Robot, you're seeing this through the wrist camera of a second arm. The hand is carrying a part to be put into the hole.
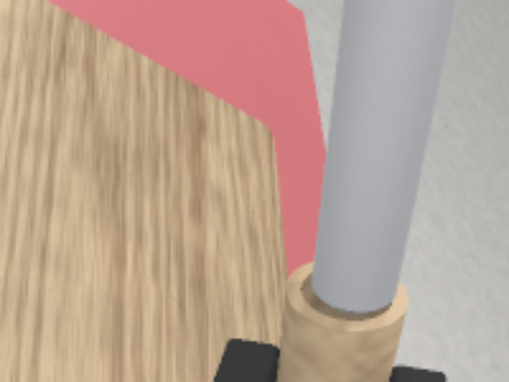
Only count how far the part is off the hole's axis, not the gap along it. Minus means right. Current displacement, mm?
-1 mm
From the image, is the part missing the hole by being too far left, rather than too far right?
No
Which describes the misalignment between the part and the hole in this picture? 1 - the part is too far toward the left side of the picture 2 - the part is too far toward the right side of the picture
2
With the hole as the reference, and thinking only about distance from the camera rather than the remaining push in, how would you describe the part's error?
Closer to the camera than the target
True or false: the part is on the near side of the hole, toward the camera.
True
